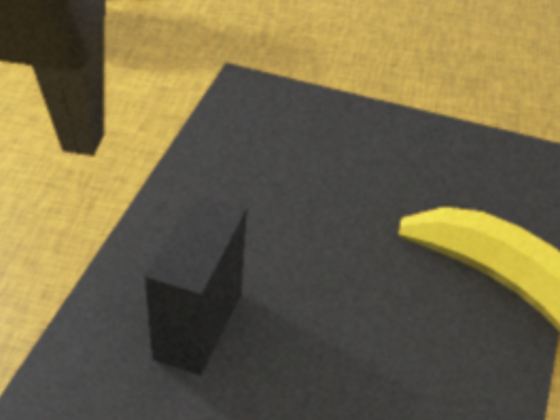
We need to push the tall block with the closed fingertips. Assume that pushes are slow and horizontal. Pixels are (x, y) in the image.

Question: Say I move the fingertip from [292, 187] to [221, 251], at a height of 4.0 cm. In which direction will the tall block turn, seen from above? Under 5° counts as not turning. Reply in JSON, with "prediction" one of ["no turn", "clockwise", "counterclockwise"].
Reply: {"prediction": "no turn"}
